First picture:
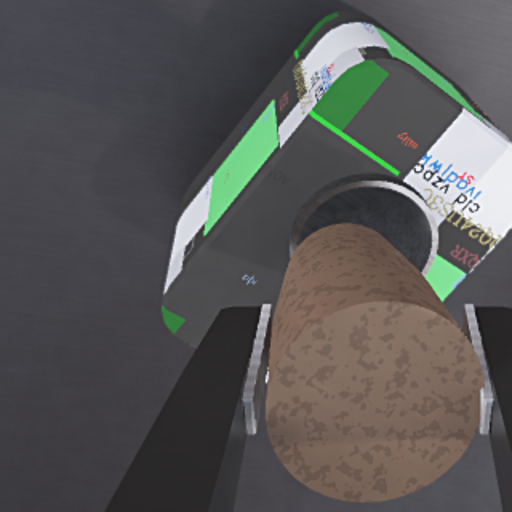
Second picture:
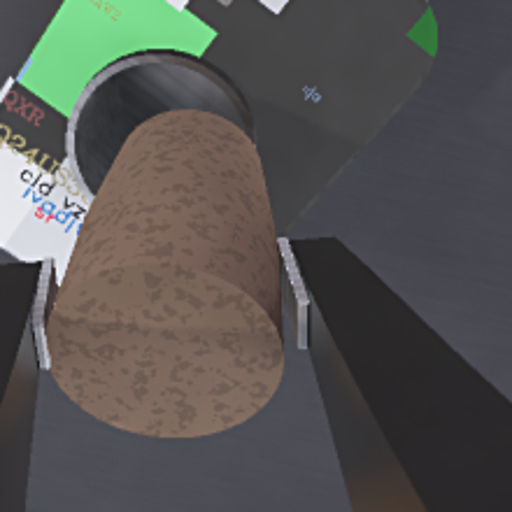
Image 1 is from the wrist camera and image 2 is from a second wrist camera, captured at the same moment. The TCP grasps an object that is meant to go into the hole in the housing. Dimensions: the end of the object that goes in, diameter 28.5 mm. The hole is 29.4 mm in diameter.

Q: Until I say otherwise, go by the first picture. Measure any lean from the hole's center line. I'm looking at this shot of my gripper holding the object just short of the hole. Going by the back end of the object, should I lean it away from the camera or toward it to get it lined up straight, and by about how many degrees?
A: Away from the camera, 11°
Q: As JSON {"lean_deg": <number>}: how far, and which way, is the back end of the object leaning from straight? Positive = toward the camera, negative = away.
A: {"lean_deg": 11}
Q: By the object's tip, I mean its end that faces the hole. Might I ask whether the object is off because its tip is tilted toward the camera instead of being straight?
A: No
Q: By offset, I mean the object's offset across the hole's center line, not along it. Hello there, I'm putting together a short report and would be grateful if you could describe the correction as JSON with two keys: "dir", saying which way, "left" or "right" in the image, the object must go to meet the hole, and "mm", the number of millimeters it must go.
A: {"dir": "right", "mm": 5.9}
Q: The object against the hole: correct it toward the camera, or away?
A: away
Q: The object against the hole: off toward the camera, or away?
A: toward the camera
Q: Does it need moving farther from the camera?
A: Yes.
